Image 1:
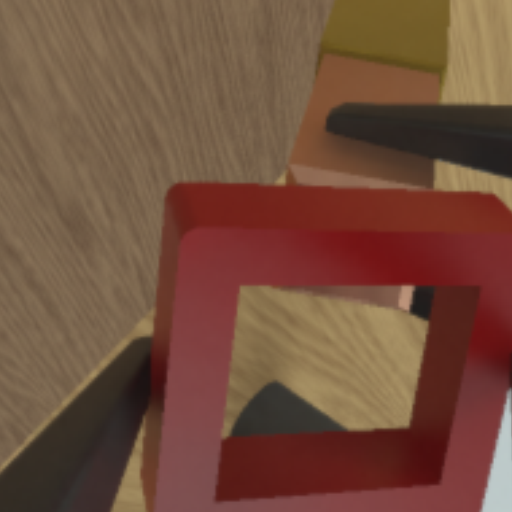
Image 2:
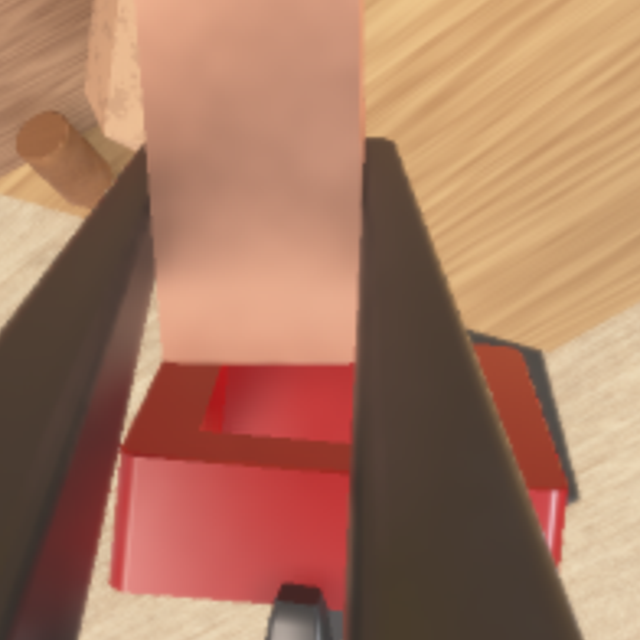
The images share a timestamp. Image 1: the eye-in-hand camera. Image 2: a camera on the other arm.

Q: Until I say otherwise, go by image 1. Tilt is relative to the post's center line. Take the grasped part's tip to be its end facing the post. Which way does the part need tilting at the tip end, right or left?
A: Right

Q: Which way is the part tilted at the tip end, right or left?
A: Left

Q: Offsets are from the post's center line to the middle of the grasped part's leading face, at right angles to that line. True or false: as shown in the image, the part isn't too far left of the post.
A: False

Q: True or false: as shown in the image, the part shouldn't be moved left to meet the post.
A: True

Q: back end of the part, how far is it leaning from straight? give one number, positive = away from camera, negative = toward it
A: -6°

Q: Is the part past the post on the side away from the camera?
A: Yes

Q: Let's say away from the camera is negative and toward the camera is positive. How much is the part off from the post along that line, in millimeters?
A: -8 mm

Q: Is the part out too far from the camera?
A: Yes

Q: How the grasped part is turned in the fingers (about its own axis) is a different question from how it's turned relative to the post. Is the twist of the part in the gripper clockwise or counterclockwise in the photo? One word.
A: clockwise
